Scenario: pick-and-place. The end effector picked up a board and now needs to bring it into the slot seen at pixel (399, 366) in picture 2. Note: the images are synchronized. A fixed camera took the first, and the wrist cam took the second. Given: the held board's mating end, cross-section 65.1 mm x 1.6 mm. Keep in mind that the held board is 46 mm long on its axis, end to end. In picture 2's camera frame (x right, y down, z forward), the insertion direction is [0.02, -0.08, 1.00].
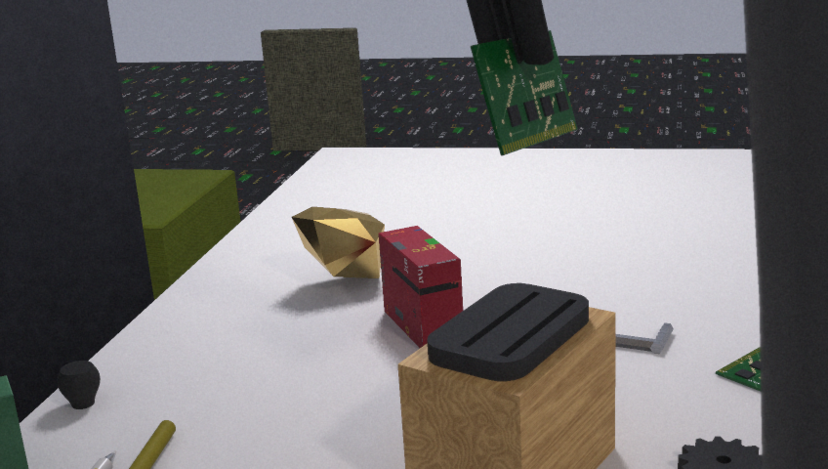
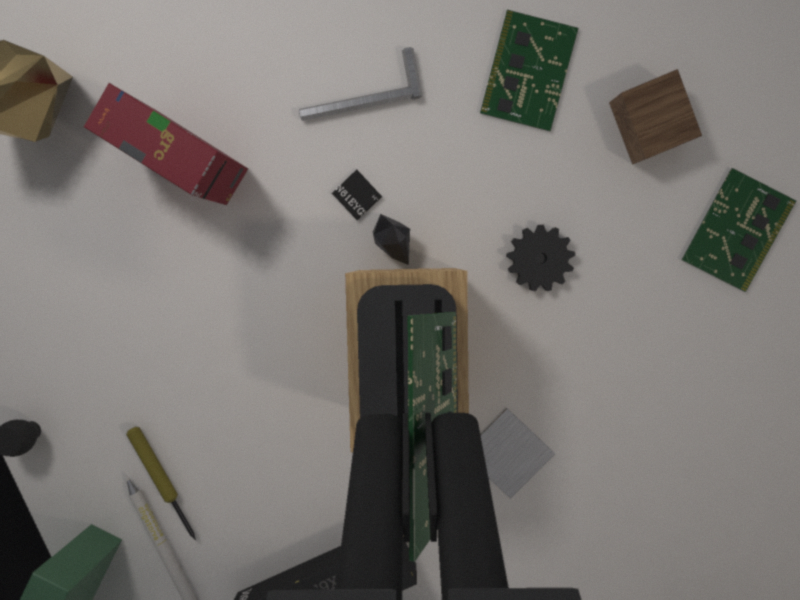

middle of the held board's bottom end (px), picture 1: (541, 142)
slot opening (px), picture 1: (502, 318)
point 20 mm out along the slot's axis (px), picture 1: (501, 278)
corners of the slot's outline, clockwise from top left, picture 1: (460, 345), (533, 291), (540, 293), (468, 347)
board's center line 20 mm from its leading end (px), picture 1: (529, 97)
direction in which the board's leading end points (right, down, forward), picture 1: [0.28, 0.96, 0.09]
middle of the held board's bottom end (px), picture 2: (454, 406)
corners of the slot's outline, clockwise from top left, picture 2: (394, 300), (402, 300), (405, 432), (397, 432)
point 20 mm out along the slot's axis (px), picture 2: (399, 375)
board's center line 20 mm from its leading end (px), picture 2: (438, 418)
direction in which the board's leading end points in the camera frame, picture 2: [0.34, 0.00, 0.94]
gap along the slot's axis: 86.5 mm
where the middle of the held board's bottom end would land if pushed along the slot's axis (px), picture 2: (440, 359)
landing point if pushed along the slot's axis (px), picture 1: (545, 323)

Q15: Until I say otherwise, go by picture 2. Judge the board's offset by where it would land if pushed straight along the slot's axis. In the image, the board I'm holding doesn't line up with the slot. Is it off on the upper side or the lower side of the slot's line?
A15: upper

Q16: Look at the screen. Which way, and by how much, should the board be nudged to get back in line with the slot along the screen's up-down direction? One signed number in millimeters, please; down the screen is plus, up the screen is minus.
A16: +3.8 mm

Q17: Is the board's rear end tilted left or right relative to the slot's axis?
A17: left

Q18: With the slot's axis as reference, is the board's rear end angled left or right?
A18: left

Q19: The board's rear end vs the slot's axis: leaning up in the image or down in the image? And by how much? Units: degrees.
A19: 4° up

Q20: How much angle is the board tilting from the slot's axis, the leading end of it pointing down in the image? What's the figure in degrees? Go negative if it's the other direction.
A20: 4

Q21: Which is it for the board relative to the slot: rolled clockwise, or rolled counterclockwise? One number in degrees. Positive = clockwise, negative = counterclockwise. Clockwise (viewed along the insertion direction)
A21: 0

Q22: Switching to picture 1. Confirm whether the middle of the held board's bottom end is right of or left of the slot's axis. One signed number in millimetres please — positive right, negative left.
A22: 19.5

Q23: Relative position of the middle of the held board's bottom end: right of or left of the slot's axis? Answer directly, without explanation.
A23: right

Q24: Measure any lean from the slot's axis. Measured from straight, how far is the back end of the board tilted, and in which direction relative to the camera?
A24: 14°, away from the camera

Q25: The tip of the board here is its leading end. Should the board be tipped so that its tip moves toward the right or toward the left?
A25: Its tip should move toward the left.

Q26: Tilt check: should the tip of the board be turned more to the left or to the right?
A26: left
